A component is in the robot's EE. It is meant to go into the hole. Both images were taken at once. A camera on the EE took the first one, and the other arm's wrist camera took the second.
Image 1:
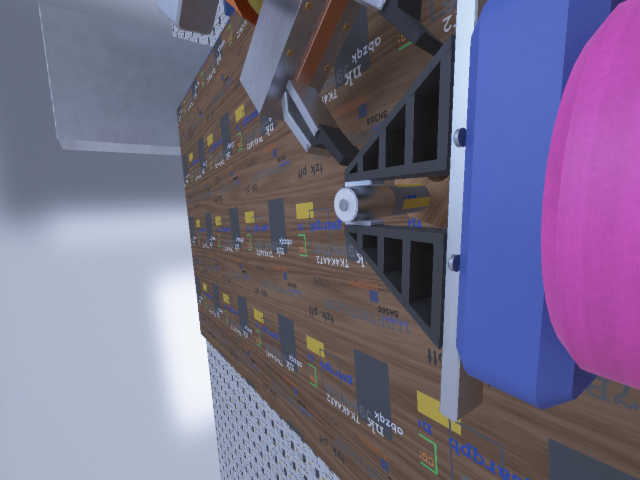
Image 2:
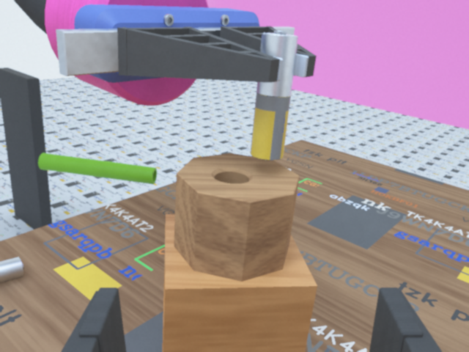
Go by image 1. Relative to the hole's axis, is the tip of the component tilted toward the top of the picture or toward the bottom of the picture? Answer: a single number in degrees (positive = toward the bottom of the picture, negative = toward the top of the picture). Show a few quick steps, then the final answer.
Tip at [417, 197]
50 mm back along its center line: [344, 205]
If it were straight, that would be at [341, 200]
The difference has a component of 4.2 px toward the bottom of the picture
At about 2.46 px/mm, that's 4.2 / 2.46 = 1.7 mm
Its back end leans asin(1.7 / 50) = 2° that way, so its tip points toward the top of the picture
Final answer: -2
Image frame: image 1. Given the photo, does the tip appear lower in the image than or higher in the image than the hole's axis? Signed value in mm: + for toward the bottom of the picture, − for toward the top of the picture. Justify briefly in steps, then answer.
Tip at [417, 197], hole at [436, 166]
Gap along the axis ≈ 7.5 mm
Pushed straight in, it lands at [426, 197]
Its miss has a component of 30.7 px toward the bottom of the picture
Scale that way ≈ 2.01 px/mm
Offset = 30.7 / 2.01 = 15.3 mm
Final answer: 15.3
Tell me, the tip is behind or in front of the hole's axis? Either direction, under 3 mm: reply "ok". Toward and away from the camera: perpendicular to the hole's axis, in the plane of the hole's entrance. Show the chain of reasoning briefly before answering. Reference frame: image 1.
Image 1: tip at [417, 197], hole at [436, 166]
Image 2: tip at [266, 155], hole at [232, 175]
Let g be the gap along the axis, d the offset away from image 1's camera, and s the offset downward in image 1
s ≈ 15.3 mm
In image 1 it looks 6.6 mm out along the axis: 0.55 g + 0.83 d - 0.07 s = 6.6
In image 2 it looks 9.7 mm out along the axis: 0.93 g - 0.28 d + 0.26 s = 9.7
Solving: g = 7.4 mm, d = 4.3 mm
Final answer: behind
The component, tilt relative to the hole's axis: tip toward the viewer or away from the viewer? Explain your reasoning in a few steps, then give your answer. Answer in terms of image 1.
If it were straight, the component would be seen about 36° from end-on
It's seen about 34° from end-on
Its back end leans 36 - 34 = 2° toward the viewer, so its tip points away from the viewer
Final answer: away
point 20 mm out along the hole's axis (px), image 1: [411, 165]
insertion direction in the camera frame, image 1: [0.82, -0.11, 0.57]
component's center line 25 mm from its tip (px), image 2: [273, 97]
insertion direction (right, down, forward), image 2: [-0.08, 0.92, 0.38]
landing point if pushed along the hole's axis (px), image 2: [264, 171]
